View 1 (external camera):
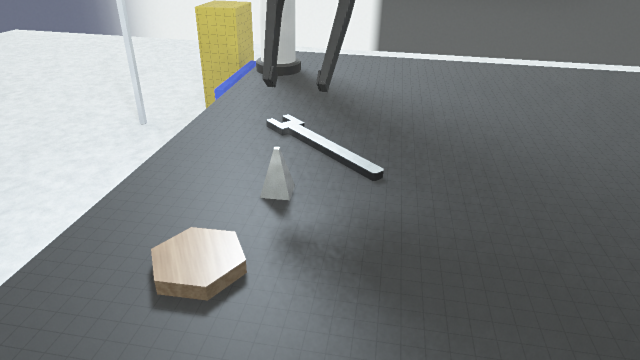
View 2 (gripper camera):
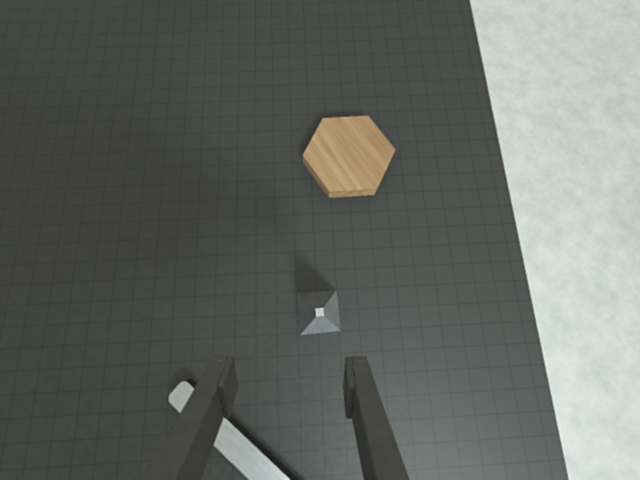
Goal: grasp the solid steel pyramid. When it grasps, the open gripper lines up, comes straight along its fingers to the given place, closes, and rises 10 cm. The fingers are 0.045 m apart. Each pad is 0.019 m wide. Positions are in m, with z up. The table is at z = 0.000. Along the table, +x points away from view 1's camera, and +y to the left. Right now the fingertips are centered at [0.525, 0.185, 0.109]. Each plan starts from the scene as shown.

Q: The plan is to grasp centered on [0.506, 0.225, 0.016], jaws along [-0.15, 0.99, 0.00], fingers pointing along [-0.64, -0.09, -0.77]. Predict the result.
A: A finger hits the solid steel pyramid on the way in.

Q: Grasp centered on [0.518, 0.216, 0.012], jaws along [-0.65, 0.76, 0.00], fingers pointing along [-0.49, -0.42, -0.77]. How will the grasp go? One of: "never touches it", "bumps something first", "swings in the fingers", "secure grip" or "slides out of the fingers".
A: slides out of the fingers

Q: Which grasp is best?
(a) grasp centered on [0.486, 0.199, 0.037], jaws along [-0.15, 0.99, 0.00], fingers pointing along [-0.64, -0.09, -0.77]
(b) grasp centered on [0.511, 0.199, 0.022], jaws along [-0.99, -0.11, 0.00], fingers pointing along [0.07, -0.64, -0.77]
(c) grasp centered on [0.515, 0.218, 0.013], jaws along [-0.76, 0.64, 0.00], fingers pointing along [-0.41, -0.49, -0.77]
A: (b)

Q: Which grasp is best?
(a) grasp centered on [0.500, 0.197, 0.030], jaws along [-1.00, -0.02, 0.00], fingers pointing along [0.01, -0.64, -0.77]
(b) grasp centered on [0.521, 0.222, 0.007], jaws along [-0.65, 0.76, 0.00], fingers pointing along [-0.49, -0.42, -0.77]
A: (a)

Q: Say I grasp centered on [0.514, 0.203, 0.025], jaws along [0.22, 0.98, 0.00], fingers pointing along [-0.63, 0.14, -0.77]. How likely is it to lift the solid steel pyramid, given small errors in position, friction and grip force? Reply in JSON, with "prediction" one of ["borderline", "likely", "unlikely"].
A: {"prediction": "borderline"}

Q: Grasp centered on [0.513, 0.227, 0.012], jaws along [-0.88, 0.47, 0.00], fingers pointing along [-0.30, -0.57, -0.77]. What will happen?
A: The fingers miss it, and close on air.

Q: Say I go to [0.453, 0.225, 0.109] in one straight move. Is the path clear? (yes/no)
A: yes
